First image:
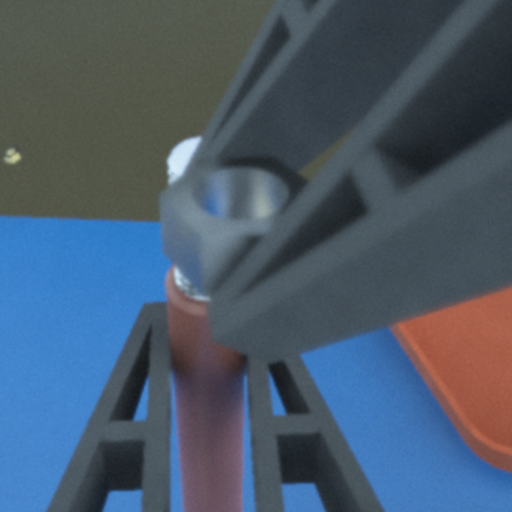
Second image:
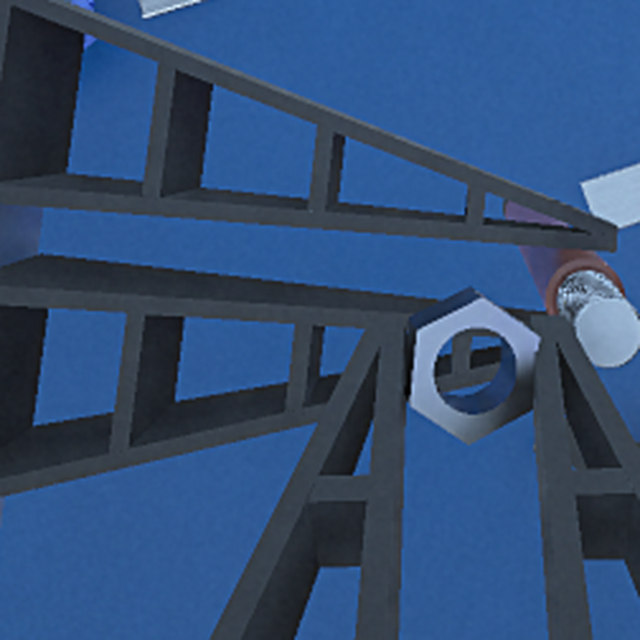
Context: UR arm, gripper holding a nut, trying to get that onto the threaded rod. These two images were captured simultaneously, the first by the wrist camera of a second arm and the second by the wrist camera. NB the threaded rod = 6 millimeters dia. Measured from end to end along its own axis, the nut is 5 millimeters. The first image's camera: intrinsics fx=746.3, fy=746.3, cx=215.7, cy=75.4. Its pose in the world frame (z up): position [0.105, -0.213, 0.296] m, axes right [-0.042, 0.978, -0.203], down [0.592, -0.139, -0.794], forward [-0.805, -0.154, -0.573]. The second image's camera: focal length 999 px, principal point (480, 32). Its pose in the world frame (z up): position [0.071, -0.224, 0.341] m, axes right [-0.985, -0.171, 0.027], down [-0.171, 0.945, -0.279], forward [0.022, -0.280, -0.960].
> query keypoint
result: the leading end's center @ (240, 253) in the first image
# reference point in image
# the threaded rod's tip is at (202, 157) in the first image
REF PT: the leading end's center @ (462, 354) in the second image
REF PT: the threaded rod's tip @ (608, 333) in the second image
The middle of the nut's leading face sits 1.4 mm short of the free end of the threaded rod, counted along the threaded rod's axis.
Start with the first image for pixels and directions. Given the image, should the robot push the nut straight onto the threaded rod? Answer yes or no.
No. Swing the nut's tail end 11° toward the camera, pivoting on its leading end. Shift the nut 2.9 mm left and 11.9 mm away from the camera. Then push it straight on.
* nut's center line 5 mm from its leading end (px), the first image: (240, 193)
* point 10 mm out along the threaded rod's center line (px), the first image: (199, 60)
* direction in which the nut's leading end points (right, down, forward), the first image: [0.02, 0.92, 0.40]
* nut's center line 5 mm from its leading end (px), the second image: (475, 370)
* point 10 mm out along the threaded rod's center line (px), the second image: (628, 362)
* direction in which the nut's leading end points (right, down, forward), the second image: [-0.21, 0.07, 0.98]
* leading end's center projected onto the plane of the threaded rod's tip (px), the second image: (462, 350)
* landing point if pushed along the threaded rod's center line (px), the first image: (240, 266)
